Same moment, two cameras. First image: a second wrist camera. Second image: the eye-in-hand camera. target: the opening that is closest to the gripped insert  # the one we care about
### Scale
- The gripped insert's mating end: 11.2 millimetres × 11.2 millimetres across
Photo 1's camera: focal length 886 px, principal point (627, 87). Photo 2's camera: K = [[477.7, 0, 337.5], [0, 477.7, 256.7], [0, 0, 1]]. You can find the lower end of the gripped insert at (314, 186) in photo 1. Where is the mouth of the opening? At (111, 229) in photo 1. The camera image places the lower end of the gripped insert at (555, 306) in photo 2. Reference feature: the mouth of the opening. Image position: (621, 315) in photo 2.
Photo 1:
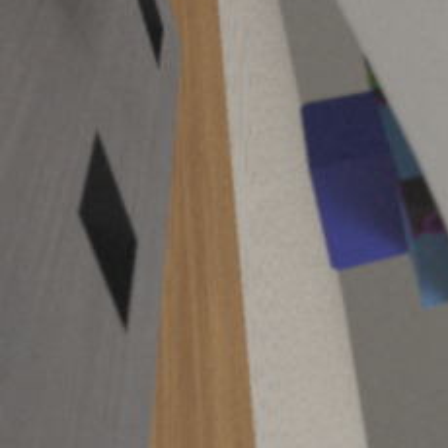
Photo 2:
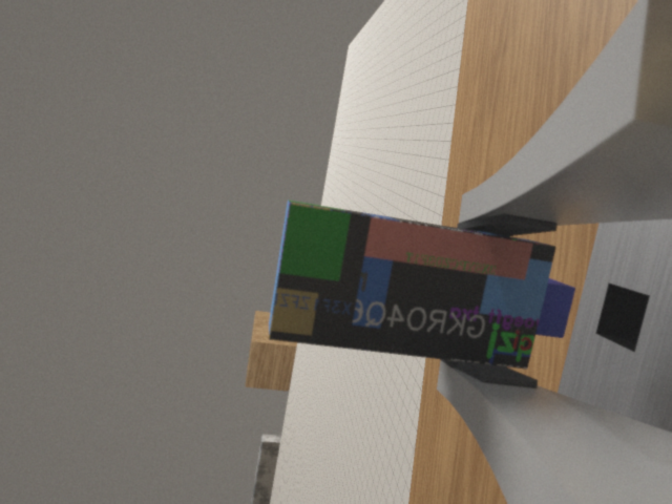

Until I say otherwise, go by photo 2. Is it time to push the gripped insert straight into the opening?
Yes. It's lined up and straight, so slide it straight in.
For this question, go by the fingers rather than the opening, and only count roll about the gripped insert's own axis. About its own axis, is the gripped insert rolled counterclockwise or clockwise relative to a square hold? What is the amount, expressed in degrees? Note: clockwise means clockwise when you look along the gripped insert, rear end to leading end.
10 degrees clockwise
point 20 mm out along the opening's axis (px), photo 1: (353, 177)
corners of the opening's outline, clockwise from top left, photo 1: (96, 127), (137, 241), (126, 335), (77, 213)
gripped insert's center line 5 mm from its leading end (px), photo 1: (371, 174)
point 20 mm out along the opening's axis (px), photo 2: (541, 304)
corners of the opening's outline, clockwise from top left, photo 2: (608, 282), (650, 295), (634, 352), (595, 333)
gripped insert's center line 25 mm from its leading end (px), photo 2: (449, 291)
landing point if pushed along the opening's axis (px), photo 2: (620, 315)
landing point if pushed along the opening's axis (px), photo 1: (111, 230)
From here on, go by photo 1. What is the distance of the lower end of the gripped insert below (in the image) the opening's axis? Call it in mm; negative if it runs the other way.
+0.1
